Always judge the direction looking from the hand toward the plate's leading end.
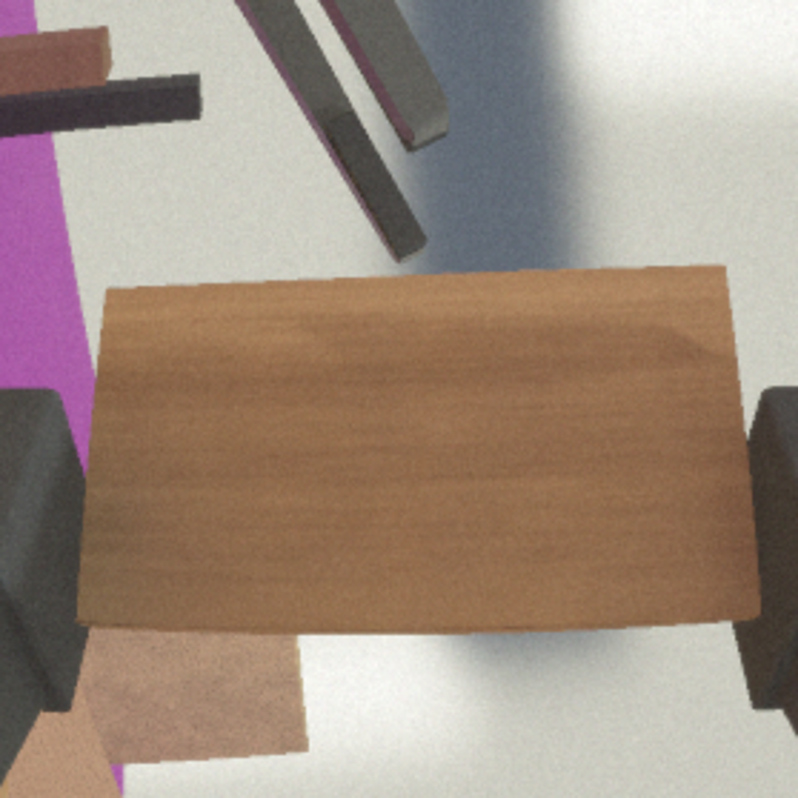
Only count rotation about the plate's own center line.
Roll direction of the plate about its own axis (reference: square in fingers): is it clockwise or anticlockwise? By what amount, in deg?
Anticlockwise, 5°
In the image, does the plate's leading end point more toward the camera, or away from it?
Away
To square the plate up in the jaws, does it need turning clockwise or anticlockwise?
Clockwise
